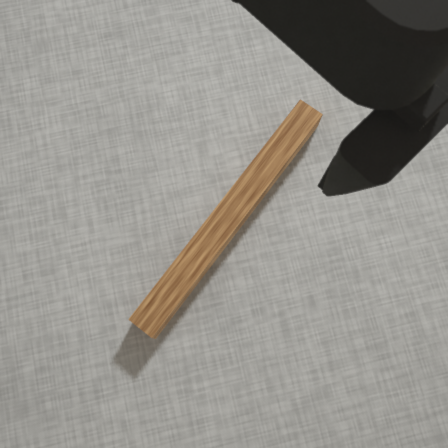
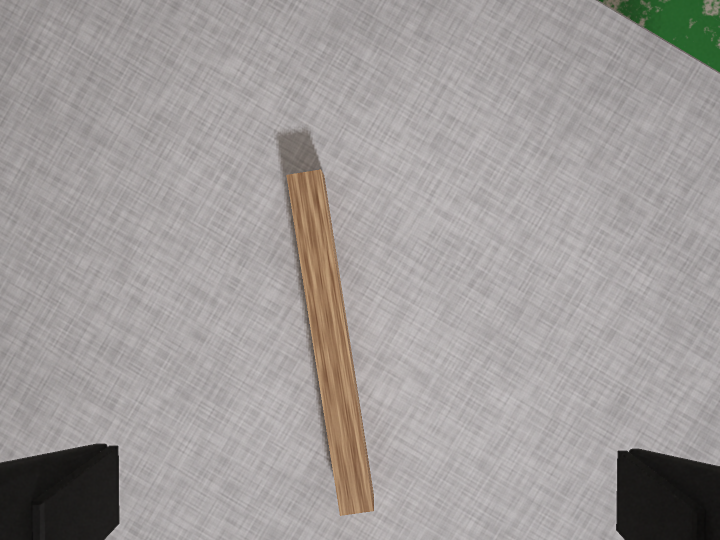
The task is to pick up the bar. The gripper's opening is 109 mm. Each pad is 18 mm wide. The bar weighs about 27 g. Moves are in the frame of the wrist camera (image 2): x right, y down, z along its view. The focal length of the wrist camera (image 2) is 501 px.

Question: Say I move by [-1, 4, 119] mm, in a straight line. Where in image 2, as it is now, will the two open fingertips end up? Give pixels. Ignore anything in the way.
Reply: [241, 382] and [479, 384]

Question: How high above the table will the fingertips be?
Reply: 24 mm

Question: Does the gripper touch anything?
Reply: No.
